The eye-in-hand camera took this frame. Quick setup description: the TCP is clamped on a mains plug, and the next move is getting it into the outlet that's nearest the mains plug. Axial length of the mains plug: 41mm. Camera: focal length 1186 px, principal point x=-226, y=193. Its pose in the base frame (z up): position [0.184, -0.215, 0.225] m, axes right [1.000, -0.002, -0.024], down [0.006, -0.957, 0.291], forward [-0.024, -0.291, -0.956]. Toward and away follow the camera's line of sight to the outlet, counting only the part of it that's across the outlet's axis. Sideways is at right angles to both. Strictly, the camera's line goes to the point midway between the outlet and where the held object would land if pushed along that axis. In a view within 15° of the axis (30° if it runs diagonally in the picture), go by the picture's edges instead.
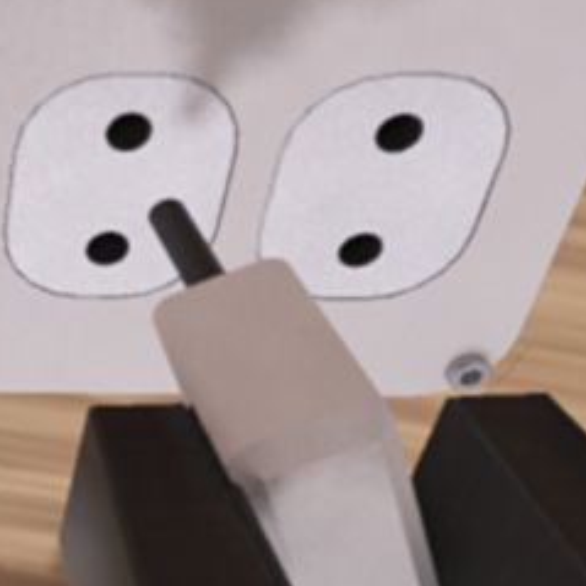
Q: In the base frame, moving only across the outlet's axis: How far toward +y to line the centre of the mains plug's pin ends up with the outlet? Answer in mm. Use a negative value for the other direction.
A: -4.6

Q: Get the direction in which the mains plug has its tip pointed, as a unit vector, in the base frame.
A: [-0.08, 0.29, -0.95]

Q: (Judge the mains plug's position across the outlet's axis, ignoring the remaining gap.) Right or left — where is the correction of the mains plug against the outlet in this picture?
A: Left

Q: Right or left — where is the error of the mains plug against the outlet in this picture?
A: Right

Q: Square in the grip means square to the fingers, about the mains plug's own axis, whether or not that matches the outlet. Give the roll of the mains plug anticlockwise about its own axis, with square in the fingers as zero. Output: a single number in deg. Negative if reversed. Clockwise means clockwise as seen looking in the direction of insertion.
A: +27

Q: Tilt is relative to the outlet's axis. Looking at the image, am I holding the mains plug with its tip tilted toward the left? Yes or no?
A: Yes

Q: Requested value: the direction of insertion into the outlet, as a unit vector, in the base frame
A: [0.00, 0.29, -0.96]

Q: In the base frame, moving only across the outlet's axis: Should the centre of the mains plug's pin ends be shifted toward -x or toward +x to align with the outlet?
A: -x

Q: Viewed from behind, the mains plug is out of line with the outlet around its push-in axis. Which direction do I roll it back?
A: Clockwise

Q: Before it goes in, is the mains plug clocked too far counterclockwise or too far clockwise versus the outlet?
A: counterclockwise

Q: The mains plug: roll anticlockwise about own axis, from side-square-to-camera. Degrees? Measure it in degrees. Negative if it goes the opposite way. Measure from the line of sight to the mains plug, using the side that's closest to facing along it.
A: -7

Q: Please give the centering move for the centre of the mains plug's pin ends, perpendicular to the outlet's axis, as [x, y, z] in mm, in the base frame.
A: [-2.2, -4.6, -1.4]

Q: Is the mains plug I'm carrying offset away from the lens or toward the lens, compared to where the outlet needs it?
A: It's offset toward the lens.

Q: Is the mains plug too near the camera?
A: Yes
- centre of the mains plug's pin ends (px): x=186, y=270
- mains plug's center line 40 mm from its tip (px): x=343, y=543
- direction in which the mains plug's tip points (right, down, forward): [-0.06, -0.55, 0.83]
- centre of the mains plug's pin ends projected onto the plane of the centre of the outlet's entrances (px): x=139, y=162
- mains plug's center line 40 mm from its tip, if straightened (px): x=305, y=543
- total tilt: 5°
